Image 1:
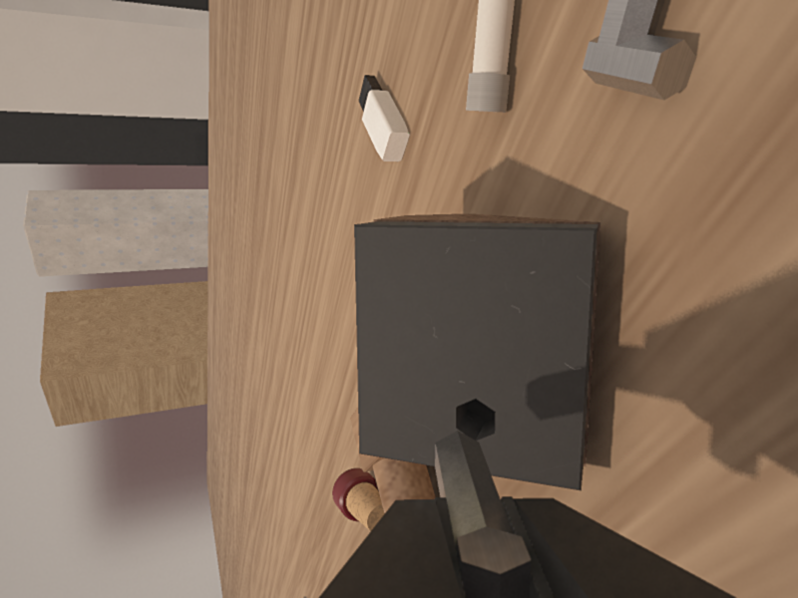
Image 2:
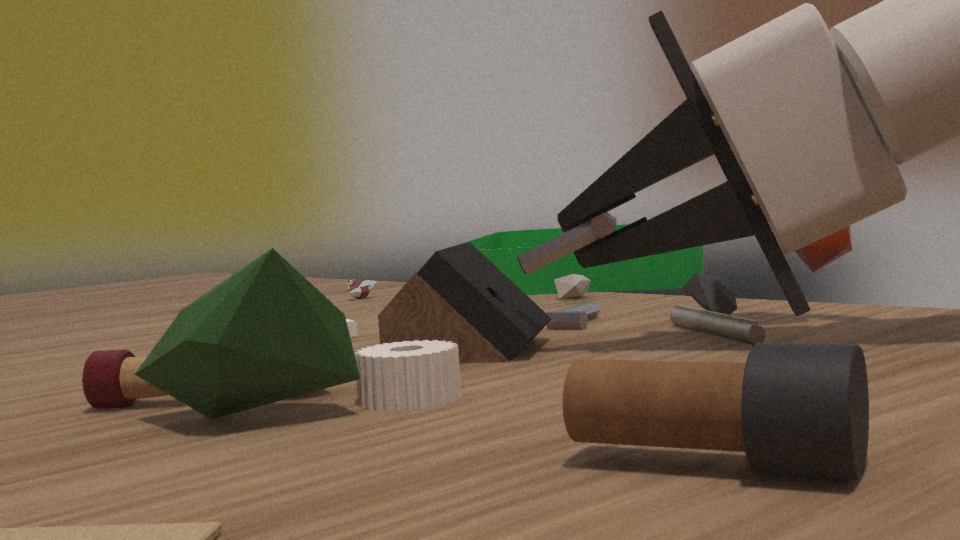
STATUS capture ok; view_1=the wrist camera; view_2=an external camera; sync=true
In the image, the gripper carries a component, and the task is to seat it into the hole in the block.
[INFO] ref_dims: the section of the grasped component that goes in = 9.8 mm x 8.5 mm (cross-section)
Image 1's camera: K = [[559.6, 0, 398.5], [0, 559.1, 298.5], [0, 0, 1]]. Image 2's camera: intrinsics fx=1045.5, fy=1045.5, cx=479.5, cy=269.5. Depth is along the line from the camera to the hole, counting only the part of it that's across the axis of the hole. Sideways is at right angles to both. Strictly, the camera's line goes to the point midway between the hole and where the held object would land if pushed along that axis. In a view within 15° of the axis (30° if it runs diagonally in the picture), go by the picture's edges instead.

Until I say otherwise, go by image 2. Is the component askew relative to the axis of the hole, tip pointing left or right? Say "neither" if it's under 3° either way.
Left
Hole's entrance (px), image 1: [475, 419]
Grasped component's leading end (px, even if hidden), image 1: [456, 453]
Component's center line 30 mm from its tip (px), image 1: [481, 545]
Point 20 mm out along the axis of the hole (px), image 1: [452, 459]
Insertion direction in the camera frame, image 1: [0.34, -0.18, 0.92]
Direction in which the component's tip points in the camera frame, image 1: [-0.02, -0.17, 0.99]
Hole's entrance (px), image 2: [495, 294]
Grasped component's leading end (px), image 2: [522, 265]
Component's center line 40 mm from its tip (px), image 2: [608, 222]
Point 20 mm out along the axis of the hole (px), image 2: [526, 260]
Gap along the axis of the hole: 17.0 mm
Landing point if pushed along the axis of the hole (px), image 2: [495, 294]
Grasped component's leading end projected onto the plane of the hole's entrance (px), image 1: [475, 420]
